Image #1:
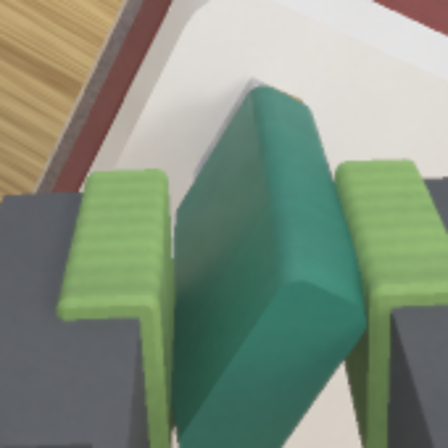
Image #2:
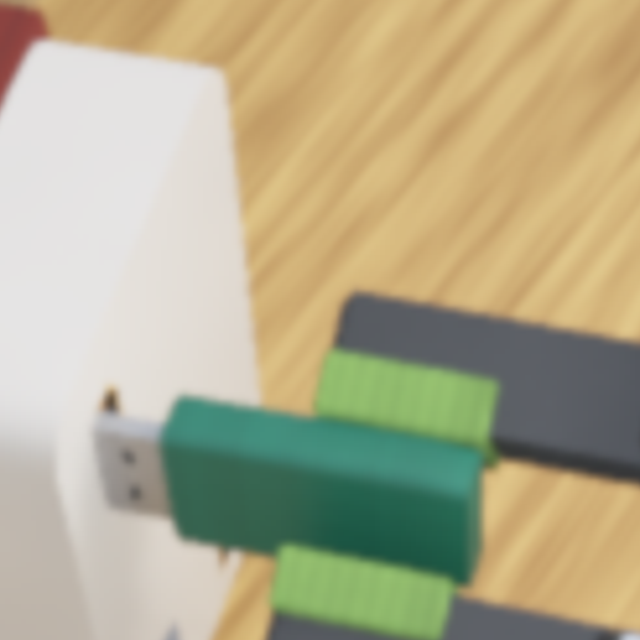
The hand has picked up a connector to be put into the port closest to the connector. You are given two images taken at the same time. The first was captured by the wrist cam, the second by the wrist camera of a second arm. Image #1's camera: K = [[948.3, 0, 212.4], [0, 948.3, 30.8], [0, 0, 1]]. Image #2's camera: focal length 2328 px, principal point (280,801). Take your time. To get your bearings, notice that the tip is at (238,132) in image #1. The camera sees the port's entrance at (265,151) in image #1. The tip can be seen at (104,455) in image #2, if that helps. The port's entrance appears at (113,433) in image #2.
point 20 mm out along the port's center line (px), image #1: (278,243)
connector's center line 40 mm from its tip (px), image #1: (264,343)
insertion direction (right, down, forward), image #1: [-0.01, -0.34, 0.94]
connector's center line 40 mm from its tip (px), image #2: (433,514)
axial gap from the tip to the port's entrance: 0.4 mm
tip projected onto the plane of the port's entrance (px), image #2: (101,454)
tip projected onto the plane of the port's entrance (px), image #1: (238,131)
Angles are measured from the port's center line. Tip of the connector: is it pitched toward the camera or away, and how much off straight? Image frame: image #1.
Away, 2°
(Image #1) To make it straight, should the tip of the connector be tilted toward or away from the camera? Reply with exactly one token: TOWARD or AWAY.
TOWARD
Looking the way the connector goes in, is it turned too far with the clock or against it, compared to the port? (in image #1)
With it
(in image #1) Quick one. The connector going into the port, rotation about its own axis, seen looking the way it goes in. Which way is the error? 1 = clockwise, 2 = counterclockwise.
1
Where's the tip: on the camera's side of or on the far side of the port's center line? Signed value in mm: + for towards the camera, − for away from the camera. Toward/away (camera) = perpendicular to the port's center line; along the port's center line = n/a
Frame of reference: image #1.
3.1
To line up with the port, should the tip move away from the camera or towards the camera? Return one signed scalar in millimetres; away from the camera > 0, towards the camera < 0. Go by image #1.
3.1
